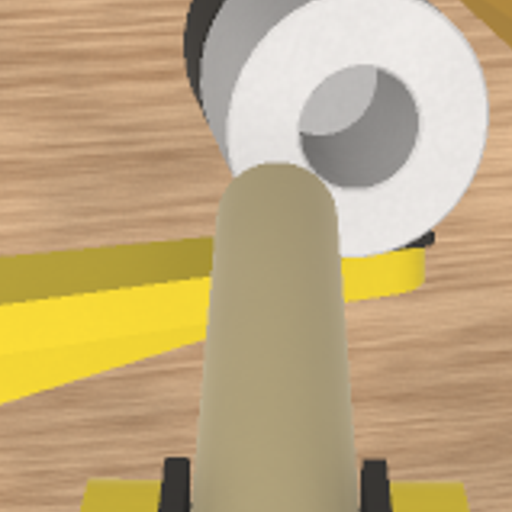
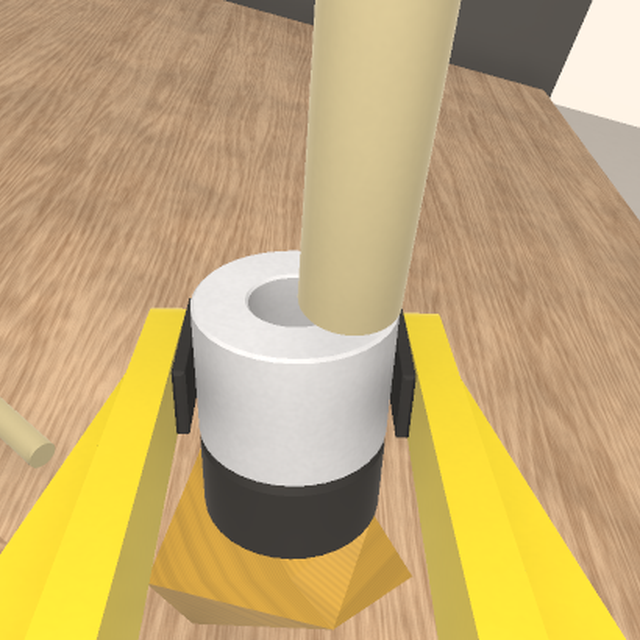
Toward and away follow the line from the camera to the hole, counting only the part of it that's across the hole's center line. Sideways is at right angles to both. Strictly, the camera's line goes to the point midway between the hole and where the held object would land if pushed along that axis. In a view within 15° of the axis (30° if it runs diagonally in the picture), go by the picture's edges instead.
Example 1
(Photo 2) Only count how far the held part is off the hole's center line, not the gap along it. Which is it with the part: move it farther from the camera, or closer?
Move it farther from the camera, 9.4 mm.
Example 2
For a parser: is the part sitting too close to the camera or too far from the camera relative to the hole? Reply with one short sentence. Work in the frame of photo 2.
It is too close to the camera.
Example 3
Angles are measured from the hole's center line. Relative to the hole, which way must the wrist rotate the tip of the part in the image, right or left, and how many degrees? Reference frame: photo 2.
Right, 2 degrees
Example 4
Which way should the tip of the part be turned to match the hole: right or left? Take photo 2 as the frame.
Right
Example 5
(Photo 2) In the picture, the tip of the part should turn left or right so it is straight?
right
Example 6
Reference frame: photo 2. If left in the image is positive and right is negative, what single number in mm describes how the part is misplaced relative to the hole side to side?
-6.5 mm
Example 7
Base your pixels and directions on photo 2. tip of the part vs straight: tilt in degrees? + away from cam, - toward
+10°
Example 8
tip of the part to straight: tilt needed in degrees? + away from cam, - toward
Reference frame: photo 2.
-10°
